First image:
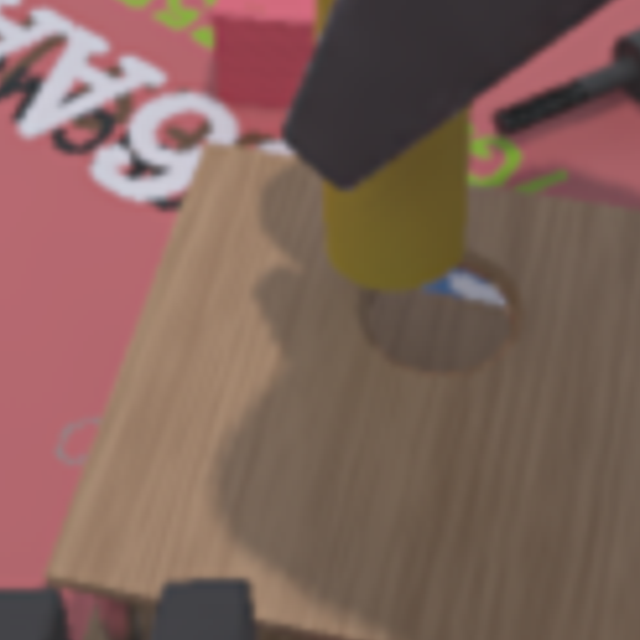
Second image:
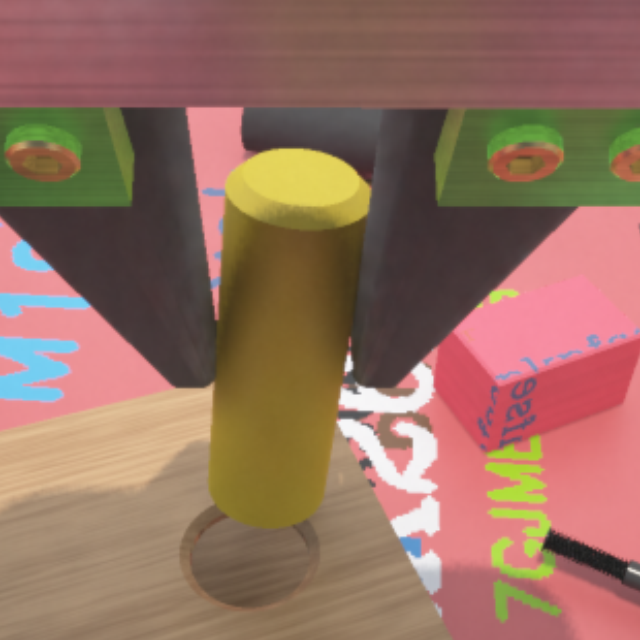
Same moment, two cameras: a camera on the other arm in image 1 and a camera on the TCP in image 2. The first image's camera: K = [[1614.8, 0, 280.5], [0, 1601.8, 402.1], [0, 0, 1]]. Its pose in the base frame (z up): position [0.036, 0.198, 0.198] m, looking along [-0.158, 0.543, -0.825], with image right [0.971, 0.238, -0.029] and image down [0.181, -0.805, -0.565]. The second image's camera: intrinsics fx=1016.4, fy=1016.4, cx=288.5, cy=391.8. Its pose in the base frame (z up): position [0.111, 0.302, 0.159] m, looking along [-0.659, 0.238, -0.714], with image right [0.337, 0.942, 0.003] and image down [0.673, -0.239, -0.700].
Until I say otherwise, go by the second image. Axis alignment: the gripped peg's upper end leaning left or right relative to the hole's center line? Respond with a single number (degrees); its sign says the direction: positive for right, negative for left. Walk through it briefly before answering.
Tip at [265, 493]
50 mm back along its center line: [296, 221]
If it were straight, that would be at [260, 240]
The difference has a component of 37.2 px right
At about 7.92 px/mm, that's 37.2 / 7.92 = 4.7 mm
Its upper end leans asin(4.7 / 50) = 5° that way, so its tip points left
Final answer: 5

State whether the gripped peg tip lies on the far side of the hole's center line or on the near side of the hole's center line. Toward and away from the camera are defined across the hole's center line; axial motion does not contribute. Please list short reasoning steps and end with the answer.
The second image: tip at [265, 493], hole at [249, 551]
The first image: tip at [395, 253], hole at [440, 309]
Let g be the gap along the axis, d the offset away from the second image's camera, and s the offset to the right in the second image
s ≈ 2.8 mm
In the second image it looks 9.0 mm out along the axis: 0.58 g + 0.81 d - 0.01 s = 9.0
In the first image it looks -6.6 mm across the axis (right is positive): -0.92 d + 0.4 s = -6.6
Solving: g = 3.8 mm, d = 8.4 mm
Final answer: far side

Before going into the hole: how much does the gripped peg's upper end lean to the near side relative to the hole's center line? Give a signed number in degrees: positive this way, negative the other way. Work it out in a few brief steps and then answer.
Tip at [265, 493]
50 mm back along its center line: [296, 221]
If it were straight, that would be at [260, 240]
The difference has a component of 20.1 px to the far side
At about 4.78 px/mm, that's 20.1 / 4.78 = 4.2 mm
Its upper end leans asin(4.2 / 50) = 5° that way, so its tip points to the near side
Final answer: -5
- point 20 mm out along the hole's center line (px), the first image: [449, 209]
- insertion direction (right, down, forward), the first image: [0.03, 0.56, 0.82]
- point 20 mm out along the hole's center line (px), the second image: [246, 468]
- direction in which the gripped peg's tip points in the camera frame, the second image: [-0.09, 0.76, 0.65]
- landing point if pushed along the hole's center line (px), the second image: [265, 507]
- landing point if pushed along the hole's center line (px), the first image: [394, 271]
